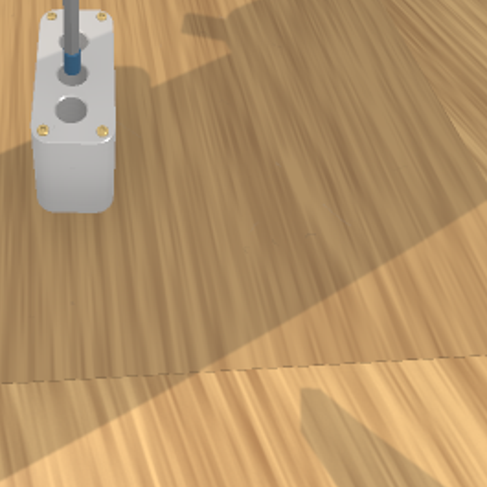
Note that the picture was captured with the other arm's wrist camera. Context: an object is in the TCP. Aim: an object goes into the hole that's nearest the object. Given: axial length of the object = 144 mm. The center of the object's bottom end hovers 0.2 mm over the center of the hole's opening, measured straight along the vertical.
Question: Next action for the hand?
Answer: It's lined up and straight, so guide it straight in.
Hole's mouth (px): [72, 73]
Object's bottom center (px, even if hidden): [72, 70]
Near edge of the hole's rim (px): [72, 84]
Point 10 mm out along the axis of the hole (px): [72, 58]
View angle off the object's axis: 40°
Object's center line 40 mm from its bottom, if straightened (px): [70, 6]
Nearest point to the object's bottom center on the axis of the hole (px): [72, 72]
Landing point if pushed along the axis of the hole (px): [72, 70]
